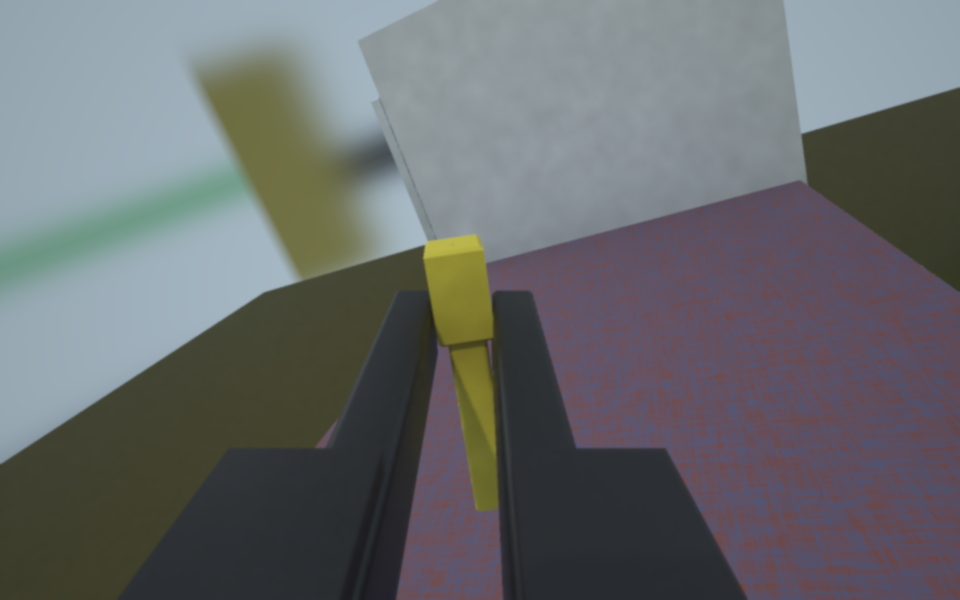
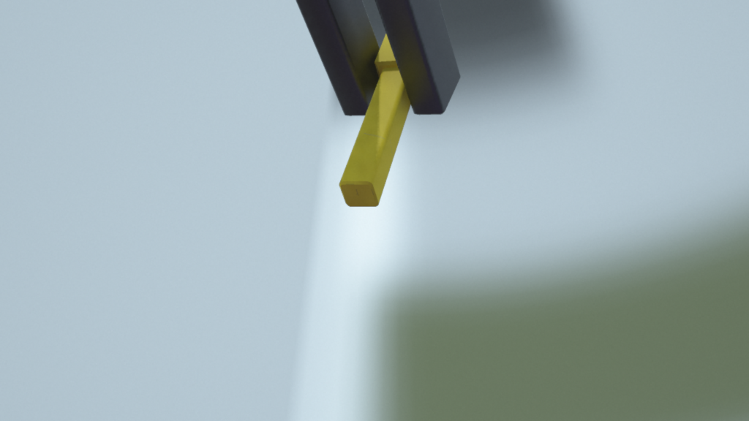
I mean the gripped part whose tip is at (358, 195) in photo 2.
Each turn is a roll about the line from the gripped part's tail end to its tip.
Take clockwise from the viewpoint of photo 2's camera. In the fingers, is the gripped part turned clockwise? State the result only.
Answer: Yes
